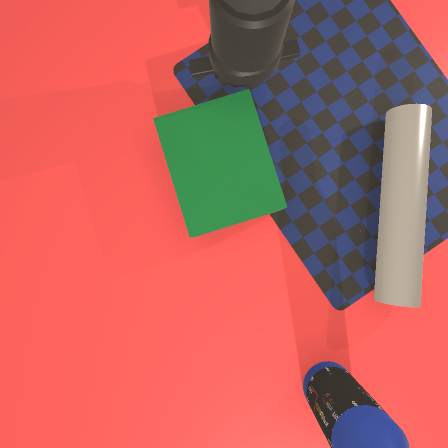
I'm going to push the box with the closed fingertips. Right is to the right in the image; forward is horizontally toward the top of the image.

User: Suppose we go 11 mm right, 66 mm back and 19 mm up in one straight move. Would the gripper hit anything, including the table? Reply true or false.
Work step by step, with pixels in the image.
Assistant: Path of the gripper's tip: (241, 82) to (253, 138)
Height above the table: 8 mm to 28 mm
After 15 mm, a finger hits the box at (246, 89).
Answer: true
